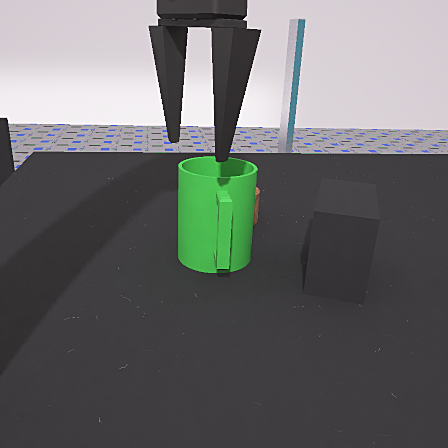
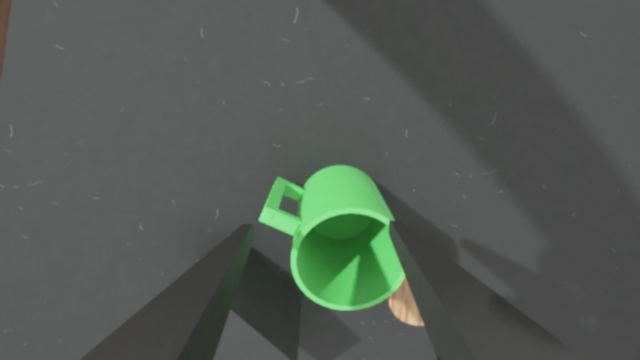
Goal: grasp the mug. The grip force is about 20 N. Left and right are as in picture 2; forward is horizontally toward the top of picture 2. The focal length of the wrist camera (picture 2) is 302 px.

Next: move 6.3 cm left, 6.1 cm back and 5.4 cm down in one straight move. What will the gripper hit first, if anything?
The mug

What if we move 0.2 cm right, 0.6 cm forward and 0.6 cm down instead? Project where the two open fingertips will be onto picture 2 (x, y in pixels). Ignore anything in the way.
(258, 216) and (390, 212)

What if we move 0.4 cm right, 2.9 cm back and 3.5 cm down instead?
(272, 243) and (380, 240)

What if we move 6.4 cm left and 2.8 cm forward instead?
(131, 184) and (273, 180)

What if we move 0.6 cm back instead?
(254, 239) and (387, 235)
